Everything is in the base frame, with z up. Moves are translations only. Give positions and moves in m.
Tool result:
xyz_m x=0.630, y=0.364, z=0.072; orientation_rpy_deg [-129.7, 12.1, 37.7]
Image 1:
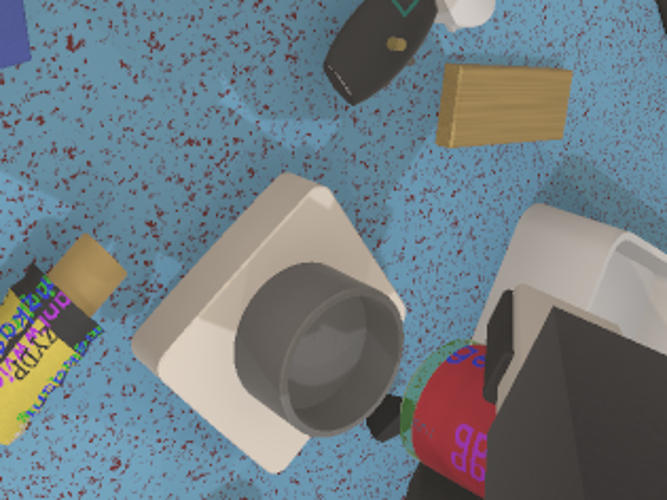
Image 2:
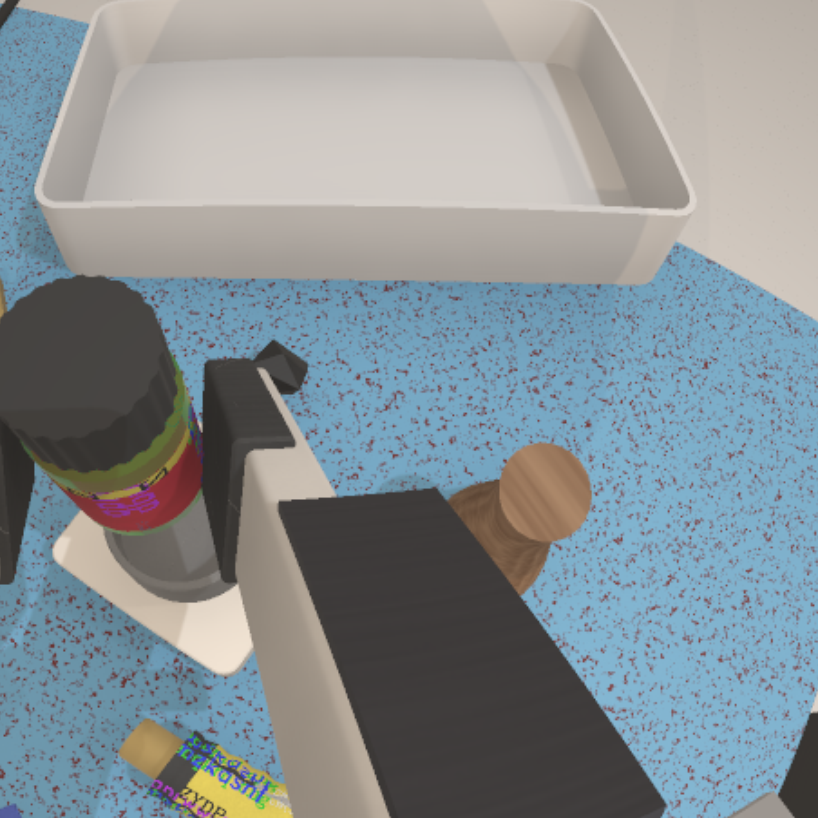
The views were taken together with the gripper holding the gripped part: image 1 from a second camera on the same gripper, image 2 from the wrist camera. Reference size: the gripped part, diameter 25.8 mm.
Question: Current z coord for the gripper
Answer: 0.072
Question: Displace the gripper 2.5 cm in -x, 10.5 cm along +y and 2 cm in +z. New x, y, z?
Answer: x=0.605, y=0.469, z=0.092
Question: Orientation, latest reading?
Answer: [-129.7, 12.1, 37.7]
